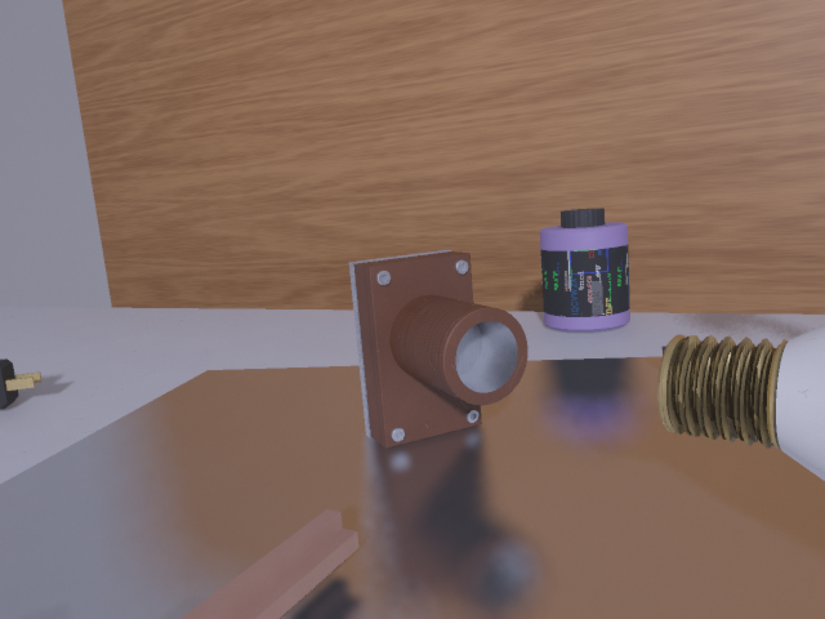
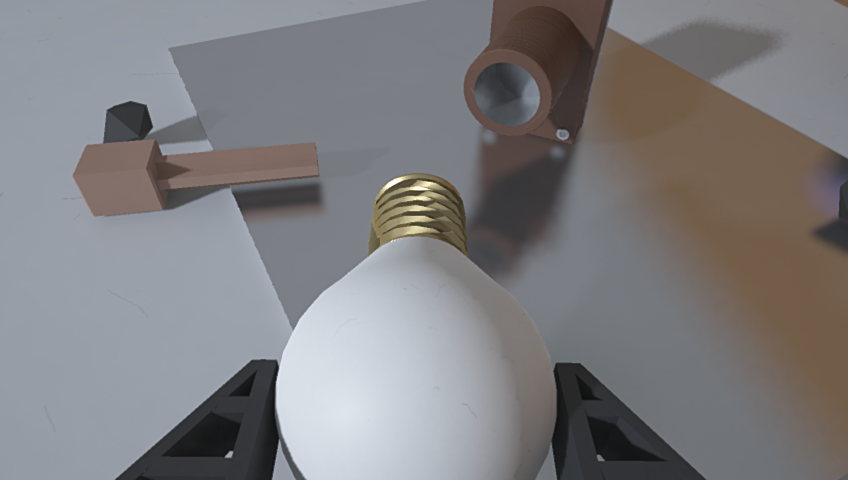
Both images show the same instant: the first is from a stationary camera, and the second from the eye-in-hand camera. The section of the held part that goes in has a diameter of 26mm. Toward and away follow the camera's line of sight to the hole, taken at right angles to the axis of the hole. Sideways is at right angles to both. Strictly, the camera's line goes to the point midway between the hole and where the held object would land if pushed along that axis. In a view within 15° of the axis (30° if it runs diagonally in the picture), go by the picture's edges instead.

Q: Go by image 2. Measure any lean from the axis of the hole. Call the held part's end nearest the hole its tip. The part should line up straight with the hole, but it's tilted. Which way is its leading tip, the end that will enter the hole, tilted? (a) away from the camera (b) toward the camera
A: a
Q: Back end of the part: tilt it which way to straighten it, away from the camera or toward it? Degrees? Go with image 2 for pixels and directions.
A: Away from the camera, 12°
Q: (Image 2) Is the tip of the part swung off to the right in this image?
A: No.
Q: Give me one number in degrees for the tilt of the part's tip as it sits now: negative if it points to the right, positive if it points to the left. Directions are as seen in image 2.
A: +22°
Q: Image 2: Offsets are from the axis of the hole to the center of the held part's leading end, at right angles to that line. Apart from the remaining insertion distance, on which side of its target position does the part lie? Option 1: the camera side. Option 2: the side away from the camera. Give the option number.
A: 1
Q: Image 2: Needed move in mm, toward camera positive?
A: -9 mm
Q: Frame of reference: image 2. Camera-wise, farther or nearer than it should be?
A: Nearer
